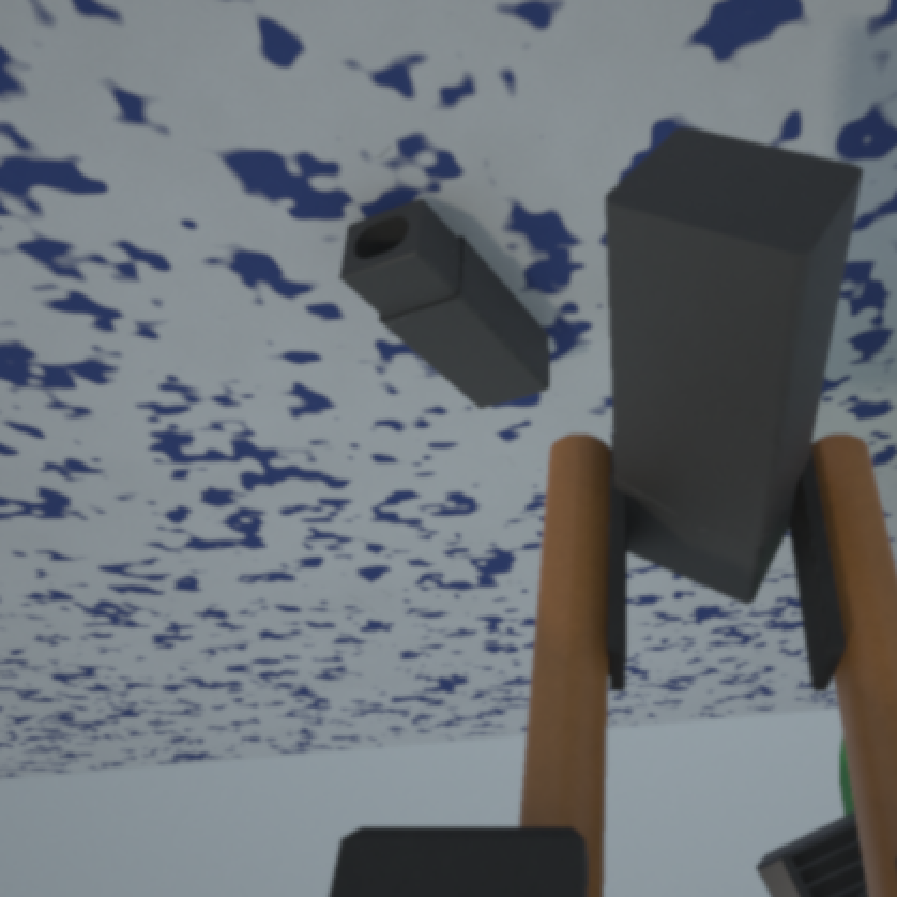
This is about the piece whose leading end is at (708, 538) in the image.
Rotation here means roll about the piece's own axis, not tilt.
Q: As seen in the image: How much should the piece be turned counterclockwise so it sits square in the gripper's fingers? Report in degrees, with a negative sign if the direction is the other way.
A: 28

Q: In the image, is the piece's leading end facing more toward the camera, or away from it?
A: Away

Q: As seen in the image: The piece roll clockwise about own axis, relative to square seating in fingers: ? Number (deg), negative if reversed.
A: 28
